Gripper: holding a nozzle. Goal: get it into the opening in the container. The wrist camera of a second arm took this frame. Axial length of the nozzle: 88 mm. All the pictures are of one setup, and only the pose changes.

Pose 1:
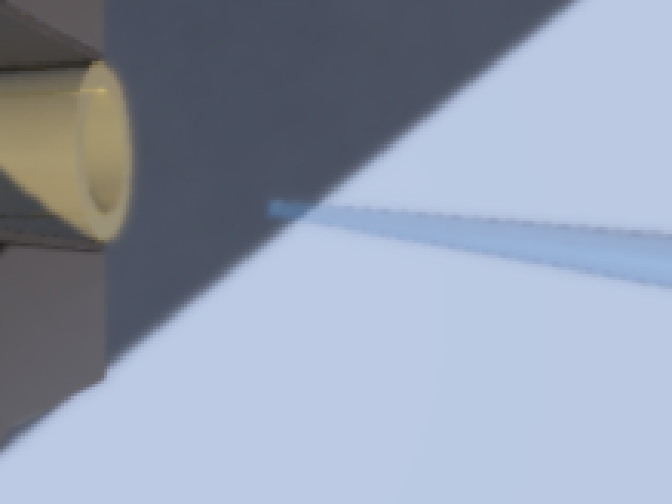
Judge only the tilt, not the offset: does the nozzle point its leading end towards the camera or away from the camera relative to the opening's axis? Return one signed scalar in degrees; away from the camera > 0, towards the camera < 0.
-2

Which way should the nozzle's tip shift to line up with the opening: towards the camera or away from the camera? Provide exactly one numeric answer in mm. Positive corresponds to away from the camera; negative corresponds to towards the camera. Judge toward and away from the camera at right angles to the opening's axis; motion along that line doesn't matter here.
-1.1

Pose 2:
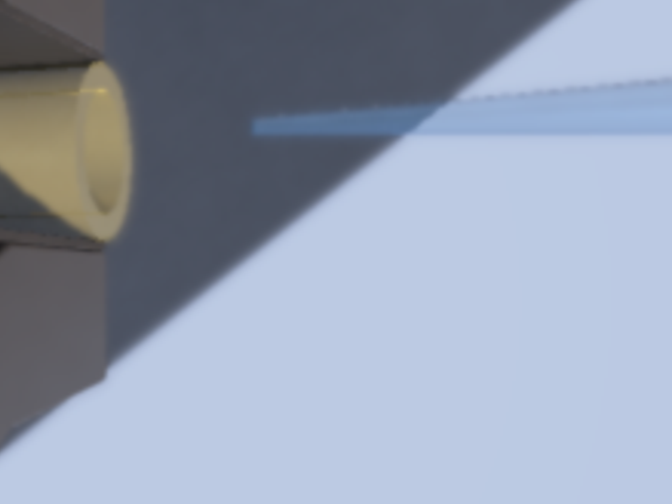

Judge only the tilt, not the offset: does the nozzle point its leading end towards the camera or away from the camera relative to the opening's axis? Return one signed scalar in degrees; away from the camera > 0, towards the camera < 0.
0

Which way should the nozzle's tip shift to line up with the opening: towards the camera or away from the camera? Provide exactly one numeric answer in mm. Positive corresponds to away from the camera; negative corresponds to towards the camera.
0.3

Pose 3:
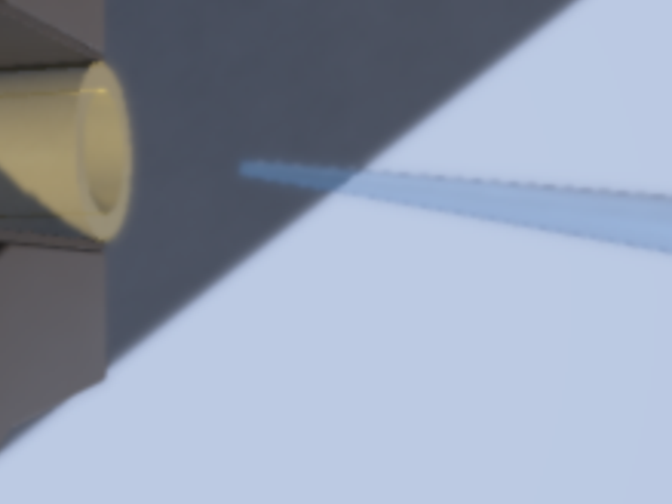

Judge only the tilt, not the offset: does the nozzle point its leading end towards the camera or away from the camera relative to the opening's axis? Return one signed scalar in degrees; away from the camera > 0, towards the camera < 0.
2

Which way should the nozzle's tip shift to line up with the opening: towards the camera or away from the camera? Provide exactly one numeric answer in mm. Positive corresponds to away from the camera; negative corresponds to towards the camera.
2.4

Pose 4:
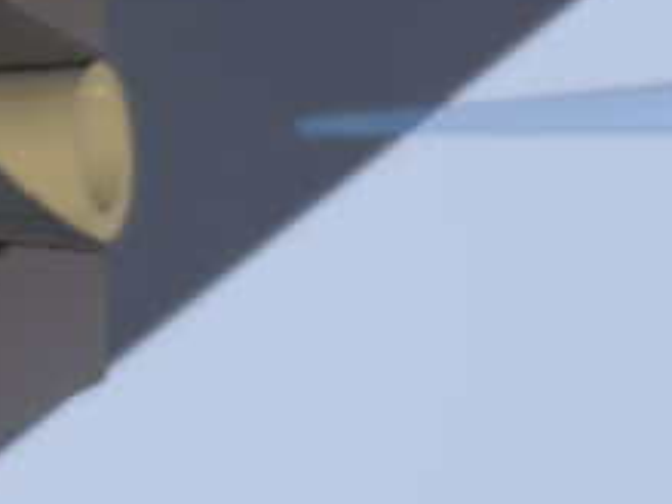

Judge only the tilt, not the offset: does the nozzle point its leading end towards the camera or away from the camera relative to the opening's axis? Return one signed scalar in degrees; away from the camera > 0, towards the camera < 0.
0

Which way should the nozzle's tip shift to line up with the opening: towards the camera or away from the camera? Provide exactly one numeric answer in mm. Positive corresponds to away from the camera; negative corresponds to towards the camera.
0.3

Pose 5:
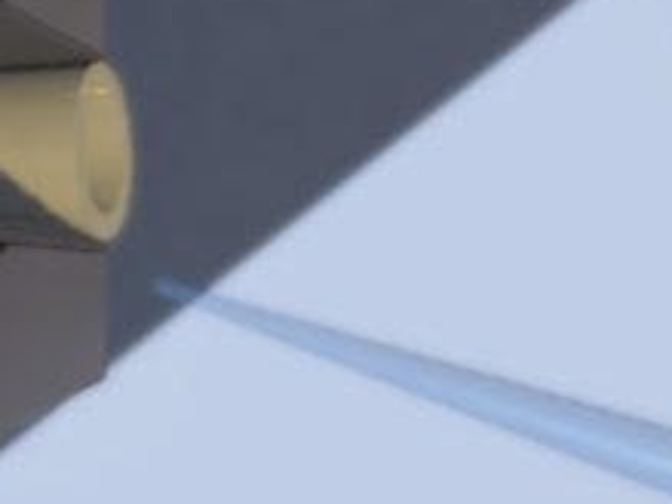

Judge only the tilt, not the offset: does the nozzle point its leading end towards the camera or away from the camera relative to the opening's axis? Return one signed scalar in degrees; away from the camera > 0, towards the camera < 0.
-6

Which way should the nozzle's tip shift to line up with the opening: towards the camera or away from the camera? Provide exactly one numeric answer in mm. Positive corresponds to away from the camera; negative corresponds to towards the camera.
-7.8

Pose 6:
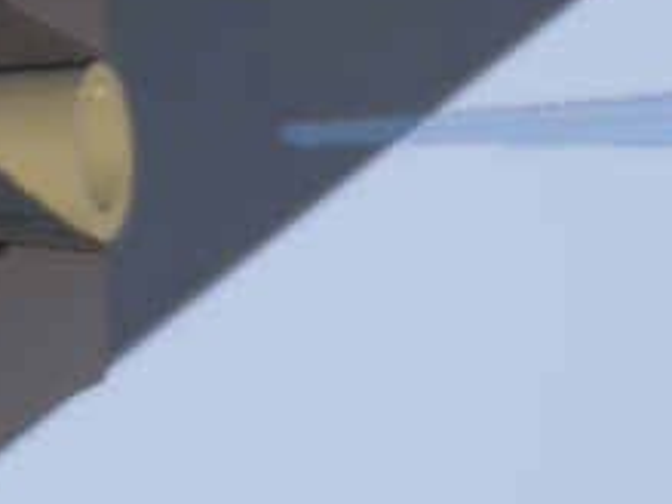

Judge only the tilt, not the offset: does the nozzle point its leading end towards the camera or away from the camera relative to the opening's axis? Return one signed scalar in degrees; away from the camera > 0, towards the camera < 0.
4

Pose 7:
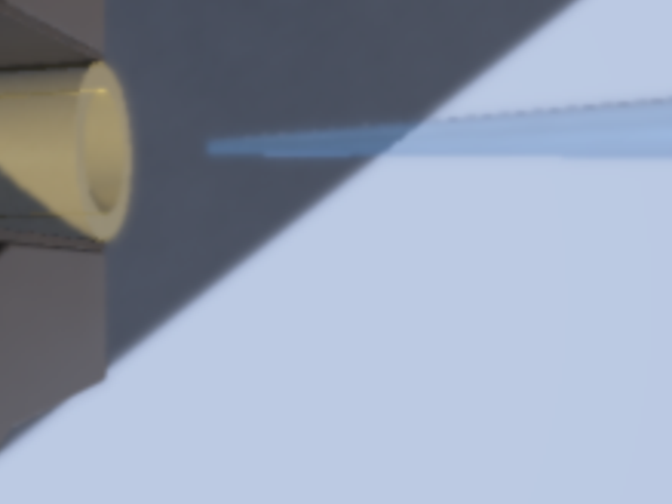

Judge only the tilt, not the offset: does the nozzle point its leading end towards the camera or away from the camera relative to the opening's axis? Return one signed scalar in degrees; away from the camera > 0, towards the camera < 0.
0

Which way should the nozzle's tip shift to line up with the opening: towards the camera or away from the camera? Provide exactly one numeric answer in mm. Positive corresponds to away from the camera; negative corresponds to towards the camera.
0.0

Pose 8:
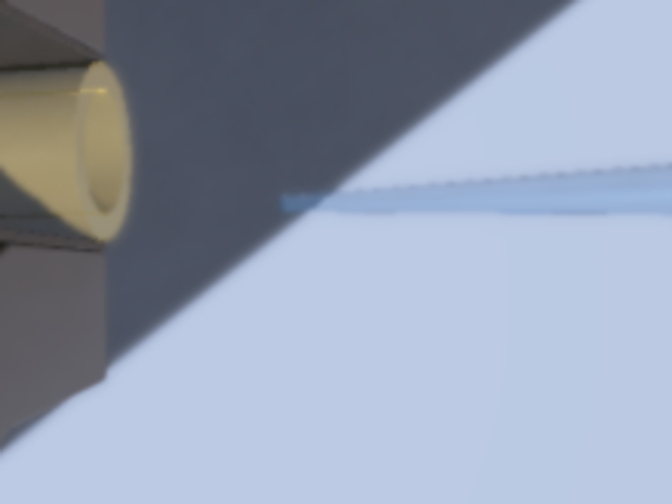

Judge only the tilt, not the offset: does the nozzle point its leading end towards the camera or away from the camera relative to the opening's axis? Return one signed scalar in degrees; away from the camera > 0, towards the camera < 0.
-2

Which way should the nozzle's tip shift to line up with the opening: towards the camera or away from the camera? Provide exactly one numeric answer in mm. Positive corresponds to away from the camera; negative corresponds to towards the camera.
-1.3
